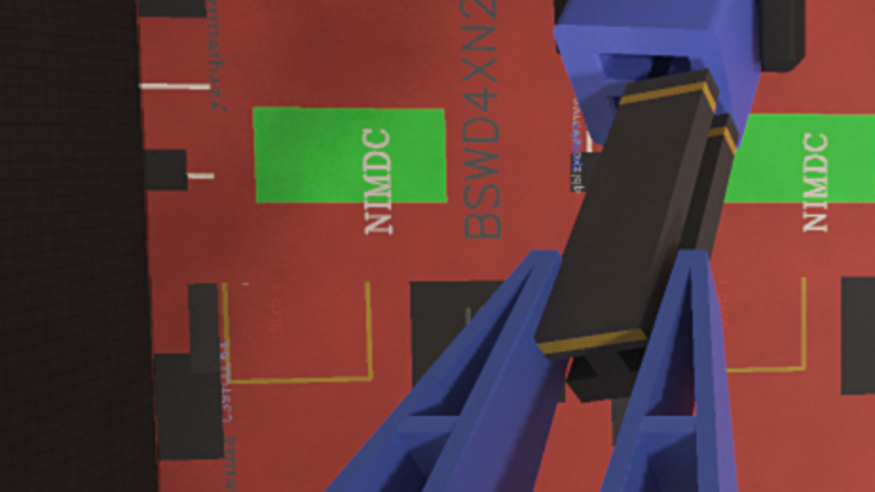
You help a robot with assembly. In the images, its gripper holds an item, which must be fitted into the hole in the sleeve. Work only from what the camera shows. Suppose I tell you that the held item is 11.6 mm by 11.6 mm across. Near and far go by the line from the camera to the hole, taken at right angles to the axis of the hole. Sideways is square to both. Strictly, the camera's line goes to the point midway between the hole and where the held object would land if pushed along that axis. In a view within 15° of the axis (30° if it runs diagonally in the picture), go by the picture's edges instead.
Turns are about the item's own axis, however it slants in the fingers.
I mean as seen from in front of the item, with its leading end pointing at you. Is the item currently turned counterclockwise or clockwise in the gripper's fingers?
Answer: clockwise
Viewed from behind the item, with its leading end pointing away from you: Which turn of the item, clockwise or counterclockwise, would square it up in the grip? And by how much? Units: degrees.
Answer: clockwise, 12.4 degrees
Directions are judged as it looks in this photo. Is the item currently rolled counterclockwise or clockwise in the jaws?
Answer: counterclockwise
